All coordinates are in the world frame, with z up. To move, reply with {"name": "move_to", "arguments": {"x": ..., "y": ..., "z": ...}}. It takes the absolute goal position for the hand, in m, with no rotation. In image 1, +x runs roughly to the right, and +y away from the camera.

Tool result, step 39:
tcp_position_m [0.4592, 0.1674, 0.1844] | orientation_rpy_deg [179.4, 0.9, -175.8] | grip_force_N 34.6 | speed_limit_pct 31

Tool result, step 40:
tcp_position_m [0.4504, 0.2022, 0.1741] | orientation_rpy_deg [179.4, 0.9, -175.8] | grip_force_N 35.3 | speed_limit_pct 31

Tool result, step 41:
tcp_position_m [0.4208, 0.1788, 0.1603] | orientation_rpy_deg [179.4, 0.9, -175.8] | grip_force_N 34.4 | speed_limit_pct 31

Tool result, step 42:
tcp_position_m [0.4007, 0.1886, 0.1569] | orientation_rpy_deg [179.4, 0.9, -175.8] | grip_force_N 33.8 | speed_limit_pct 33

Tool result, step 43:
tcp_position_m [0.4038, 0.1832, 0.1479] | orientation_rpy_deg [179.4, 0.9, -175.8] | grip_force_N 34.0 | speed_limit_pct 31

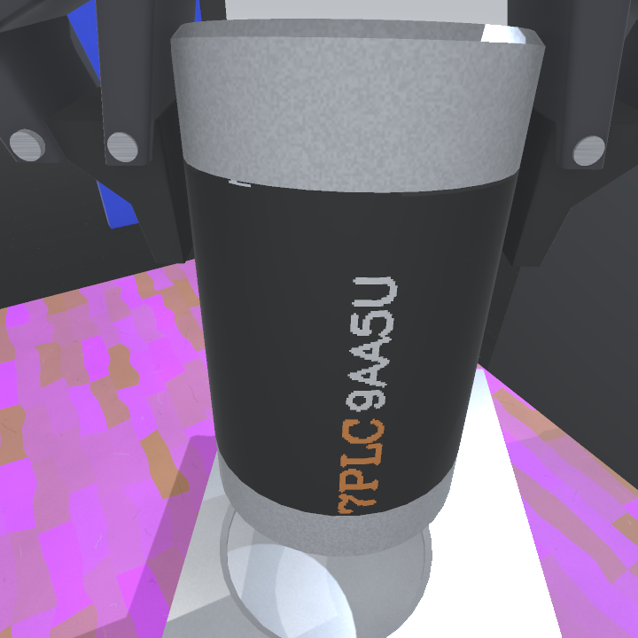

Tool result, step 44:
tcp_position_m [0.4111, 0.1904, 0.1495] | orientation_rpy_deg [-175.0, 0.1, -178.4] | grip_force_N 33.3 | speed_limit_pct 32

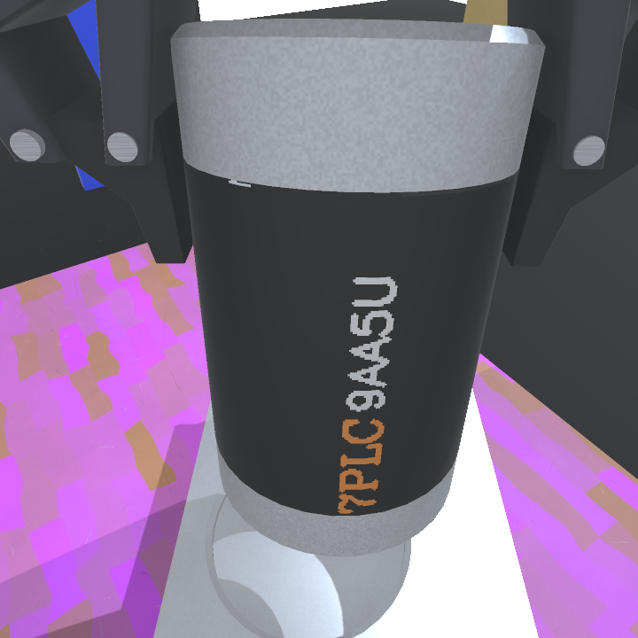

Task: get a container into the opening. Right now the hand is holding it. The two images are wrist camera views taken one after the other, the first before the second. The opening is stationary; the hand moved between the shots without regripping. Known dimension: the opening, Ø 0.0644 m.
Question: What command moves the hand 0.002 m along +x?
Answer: {"name": "move_to", "arguments": {"x": 0.4131, "y": 0.1904, "z": 0.1495}}
